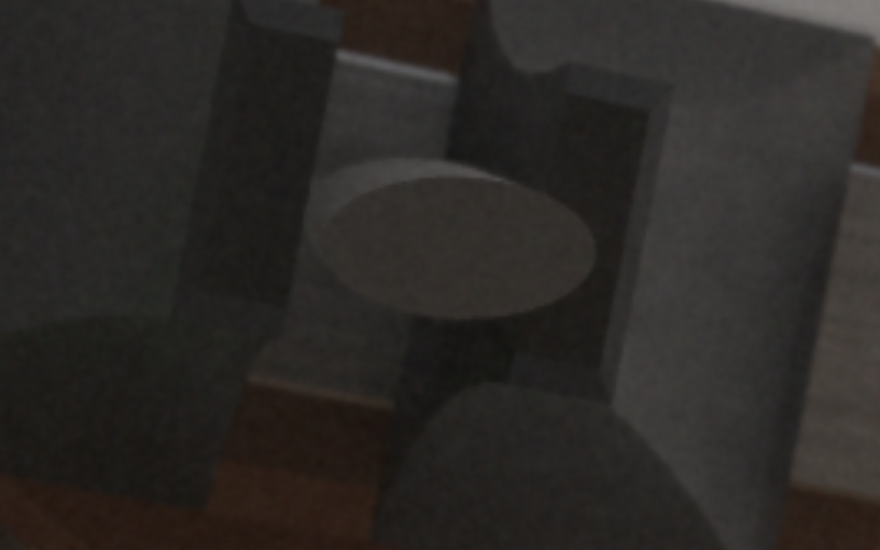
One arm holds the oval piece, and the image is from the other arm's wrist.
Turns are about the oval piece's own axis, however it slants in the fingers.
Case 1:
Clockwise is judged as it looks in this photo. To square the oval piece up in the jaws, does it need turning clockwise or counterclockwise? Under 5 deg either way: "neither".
clockwise

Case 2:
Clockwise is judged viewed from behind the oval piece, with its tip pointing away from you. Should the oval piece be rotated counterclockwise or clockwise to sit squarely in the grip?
counterclockwise
